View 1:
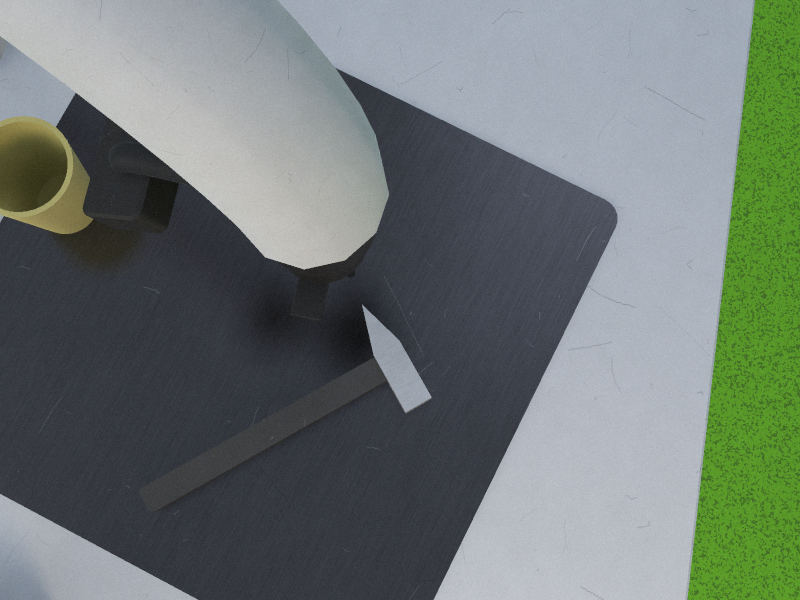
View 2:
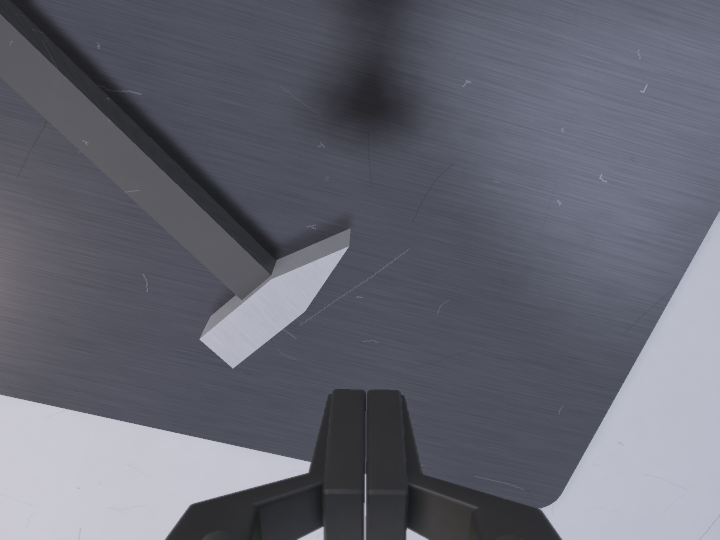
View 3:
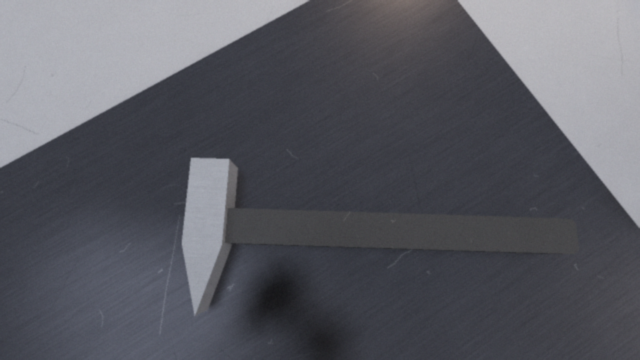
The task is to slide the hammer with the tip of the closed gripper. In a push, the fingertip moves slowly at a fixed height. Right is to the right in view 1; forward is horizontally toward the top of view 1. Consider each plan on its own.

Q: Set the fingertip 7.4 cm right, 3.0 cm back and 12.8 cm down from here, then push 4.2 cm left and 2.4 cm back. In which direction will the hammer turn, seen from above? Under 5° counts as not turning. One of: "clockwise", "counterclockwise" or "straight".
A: straight

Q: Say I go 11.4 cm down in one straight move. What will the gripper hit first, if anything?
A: Nothing

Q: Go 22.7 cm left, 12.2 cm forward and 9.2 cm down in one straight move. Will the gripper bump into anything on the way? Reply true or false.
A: true
